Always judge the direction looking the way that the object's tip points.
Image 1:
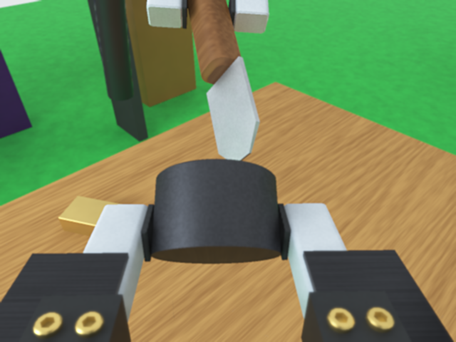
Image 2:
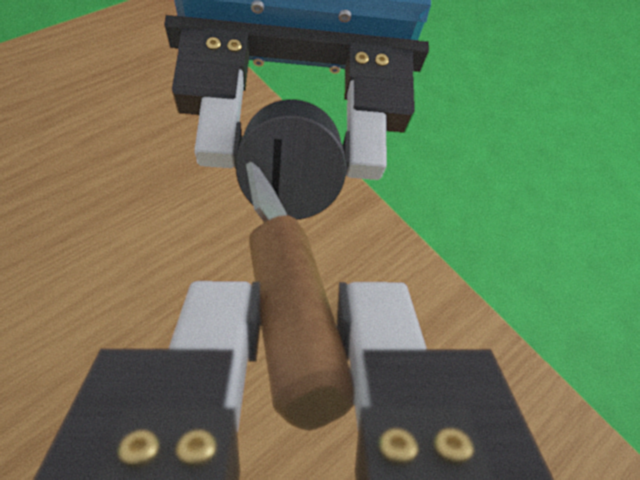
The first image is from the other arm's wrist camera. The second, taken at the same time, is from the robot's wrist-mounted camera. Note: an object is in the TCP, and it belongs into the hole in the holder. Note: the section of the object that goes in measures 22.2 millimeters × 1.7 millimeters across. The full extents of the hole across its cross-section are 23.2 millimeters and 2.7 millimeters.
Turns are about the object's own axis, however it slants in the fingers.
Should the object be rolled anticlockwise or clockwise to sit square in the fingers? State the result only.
Clockwise
